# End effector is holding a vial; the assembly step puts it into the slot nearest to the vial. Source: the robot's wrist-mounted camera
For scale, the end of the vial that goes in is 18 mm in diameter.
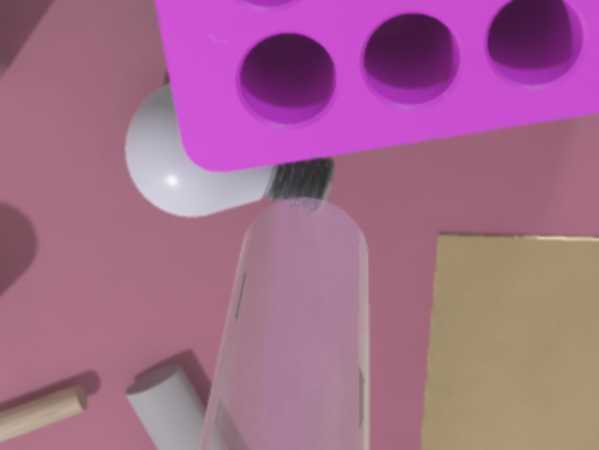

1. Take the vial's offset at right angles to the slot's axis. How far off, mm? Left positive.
-1 mm

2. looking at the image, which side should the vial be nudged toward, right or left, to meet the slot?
left

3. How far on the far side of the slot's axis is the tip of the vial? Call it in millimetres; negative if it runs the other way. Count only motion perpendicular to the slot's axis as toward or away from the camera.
0

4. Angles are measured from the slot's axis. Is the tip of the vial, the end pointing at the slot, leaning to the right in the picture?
Yes

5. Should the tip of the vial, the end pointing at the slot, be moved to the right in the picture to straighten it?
No

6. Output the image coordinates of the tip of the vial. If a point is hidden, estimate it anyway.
[305, 252]

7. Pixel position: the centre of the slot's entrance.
[288, 80]

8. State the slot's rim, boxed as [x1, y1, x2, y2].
[239, 34, 336, 125]

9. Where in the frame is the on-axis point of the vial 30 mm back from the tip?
[291, 387]

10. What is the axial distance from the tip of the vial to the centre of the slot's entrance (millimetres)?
68 mm

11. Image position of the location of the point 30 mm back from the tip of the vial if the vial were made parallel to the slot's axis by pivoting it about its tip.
[315, 387]

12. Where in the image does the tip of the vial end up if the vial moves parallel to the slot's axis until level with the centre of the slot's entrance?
[292, 78]

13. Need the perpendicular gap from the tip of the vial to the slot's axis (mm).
1 mm
